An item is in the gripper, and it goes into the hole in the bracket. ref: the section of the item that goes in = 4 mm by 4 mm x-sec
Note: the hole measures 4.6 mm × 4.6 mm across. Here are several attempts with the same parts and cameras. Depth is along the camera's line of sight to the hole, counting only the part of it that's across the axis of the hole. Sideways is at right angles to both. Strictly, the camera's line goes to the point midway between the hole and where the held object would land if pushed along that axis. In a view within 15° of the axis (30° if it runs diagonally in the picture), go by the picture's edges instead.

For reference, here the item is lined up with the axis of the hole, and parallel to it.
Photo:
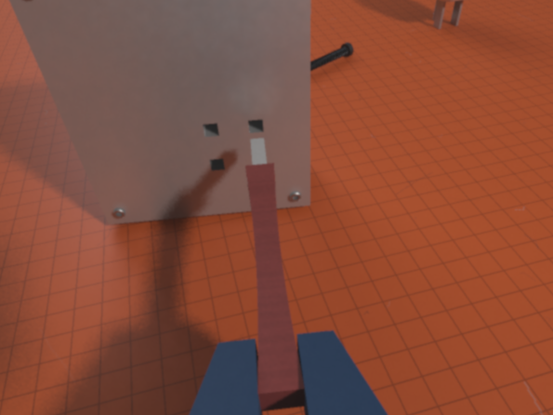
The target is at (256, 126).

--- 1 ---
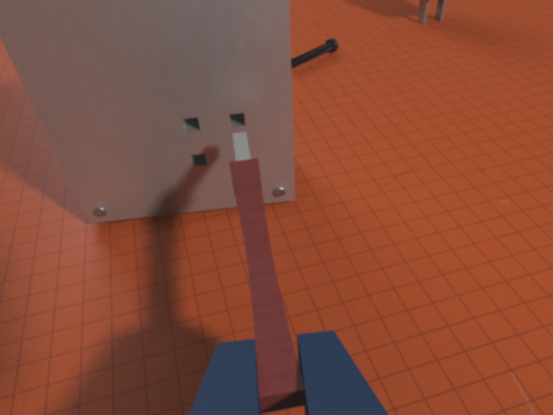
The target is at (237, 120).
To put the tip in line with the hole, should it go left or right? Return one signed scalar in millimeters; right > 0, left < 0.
-0.2
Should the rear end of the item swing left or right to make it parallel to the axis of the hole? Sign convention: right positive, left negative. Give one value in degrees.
-2

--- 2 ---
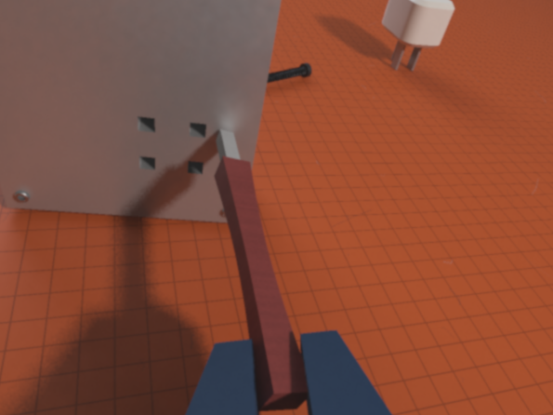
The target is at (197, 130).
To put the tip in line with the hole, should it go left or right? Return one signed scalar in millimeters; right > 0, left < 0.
-7.6
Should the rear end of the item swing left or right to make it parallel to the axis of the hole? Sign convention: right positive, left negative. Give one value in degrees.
-8

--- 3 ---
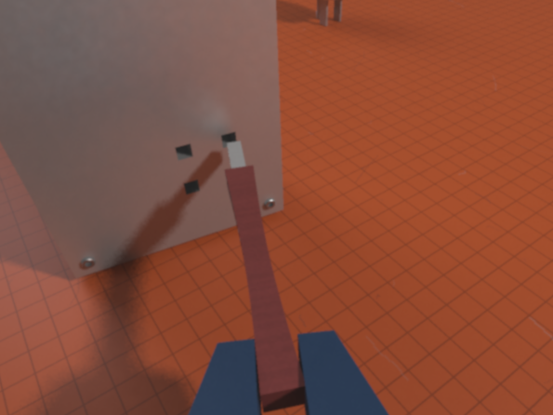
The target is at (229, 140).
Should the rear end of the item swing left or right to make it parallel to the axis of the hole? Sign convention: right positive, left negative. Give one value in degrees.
13

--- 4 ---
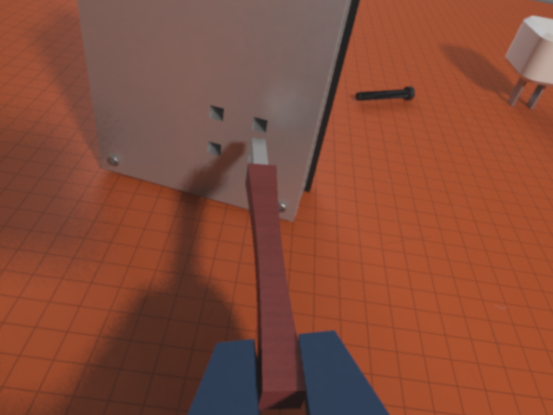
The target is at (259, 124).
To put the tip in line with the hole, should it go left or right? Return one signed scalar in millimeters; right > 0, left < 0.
-2.2
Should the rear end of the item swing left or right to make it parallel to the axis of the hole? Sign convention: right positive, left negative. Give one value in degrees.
-18

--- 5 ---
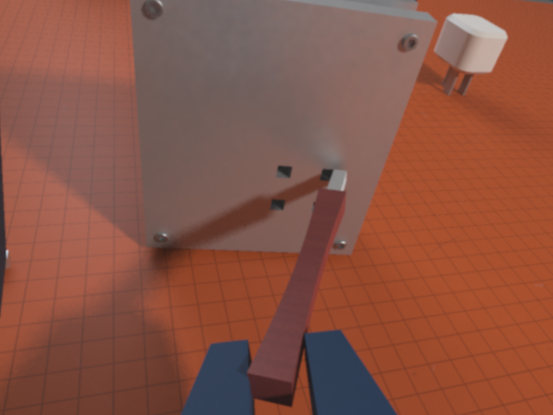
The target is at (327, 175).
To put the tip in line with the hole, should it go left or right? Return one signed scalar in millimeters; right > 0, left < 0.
-3.6
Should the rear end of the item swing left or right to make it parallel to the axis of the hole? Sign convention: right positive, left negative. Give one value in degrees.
17

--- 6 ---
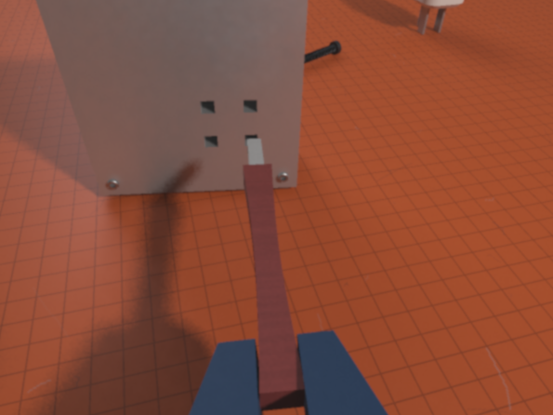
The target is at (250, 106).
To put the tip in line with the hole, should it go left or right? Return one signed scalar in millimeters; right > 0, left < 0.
0.0
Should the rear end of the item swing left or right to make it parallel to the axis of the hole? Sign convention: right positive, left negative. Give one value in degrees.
0
